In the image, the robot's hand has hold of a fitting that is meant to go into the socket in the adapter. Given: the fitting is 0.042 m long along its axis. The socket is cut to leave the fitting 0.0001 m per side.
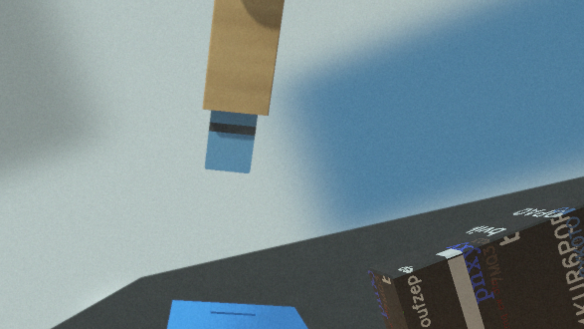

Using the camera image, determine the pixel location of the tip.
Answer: (226, 171)
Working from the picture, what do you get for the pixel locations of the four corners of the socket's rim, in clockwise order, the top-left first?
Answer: (211, 310), (255, 312), (256, 315), (211, 313)
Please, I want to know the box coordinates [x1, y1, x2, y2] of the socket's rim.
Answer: [211, 310, 256, 315]
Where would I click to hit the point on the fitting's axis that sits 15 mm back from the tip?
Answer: (239, 69)
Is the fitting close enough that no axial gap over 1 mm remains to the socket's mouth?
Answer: No
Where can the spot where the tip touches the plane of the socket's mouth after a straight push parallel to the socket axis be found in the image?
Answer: (218, 313)
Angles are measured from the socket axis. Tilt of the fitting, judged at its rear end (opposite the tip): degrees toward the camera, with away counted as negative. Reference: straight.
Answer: 4°
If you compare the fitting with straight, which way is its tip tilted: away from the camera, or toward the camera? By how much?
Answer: Away from the camera, 4 degrees
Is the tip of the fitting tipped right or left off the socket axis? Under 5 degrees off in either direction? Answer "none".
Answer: none
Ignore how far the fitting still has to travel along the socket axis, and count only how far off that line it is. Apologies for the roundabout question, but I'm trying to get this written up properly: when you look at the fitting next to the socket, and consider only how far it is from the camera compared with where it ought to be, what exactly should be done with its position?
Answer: Move it farther from the camera
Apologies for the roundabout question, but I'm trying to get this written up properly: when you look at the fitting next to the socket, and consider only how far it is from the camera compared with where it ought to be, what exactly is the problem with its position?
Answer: It's too close to the camera
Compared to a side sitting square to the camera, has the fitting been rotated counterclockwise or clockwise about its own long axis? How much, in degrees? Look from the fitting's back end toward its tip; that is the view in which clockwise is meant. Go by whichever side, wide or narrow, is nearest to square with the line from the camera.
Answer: 3 degrees counterclockwise
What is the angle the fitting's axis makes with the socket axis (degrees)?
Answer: 6
